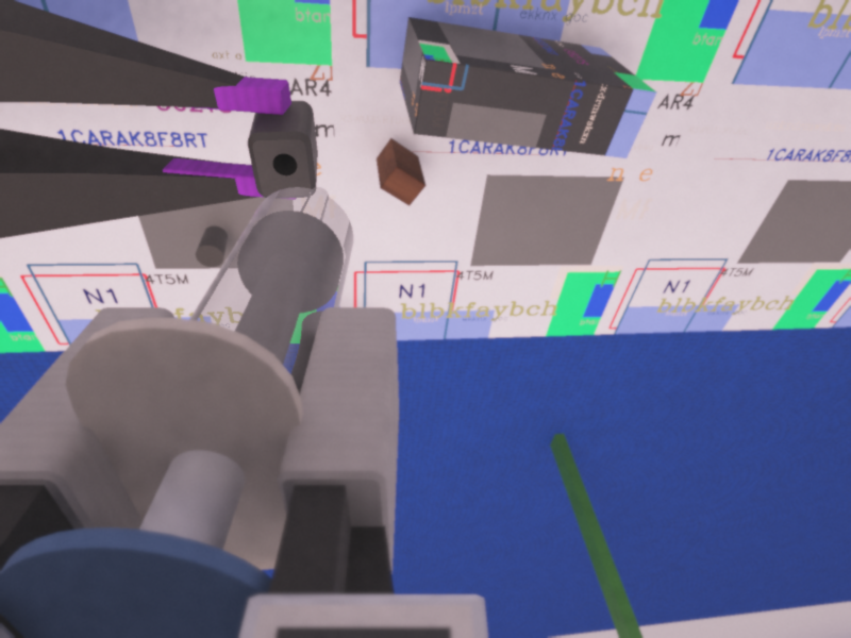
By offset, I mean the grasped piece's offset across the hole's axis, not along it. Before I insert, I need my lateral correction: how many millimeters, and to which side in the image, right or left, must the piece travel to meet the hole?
8.4 mm, left
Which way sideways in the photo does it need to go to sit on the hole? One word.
left
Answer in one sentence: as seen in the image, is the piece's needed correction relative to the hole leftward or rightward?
Its needed correction is leftward.
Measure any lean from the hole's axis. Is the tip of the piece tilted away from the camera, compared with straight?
Yes
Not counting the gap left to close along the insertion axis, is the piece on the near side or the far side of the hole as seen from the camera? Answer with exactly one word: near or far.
near
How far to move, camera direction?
2.2 mm away from the camera.
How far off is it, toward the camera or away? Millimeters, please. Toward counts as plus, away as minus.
+2.2 mm
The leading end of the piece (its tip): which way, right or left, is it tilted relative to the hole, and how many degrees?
Right, 9°
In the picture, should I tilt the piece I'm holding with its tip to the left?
Yes
